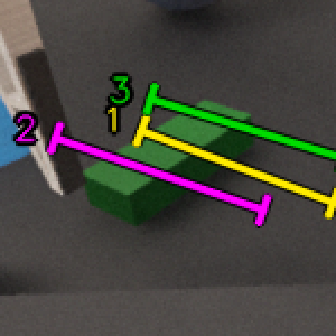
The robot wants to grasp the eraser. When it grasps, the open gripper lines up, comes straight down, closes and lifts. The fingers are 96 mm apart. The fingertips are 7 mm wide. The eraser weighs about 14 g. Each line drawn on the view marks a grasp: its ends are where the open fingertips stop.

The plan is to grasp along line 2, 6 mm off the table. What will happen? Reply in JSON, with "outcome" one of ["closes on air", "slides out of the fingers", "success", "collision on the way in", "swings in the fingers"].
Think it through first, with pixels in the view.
Open fingertips: [55, 138] and [263, 210]
Way in: clear.
The fingers overlap it by 7 mm from their tips.
Width at the pads: 23 mm
Once gripped, the pads press on it about 5° from head-on.
Weight: about 14 g
Center of mass: [174, 157], 10 mm horizontally from the middle of where it's gripped
The pads can hold that.
Answer: {"outcome": "success"}
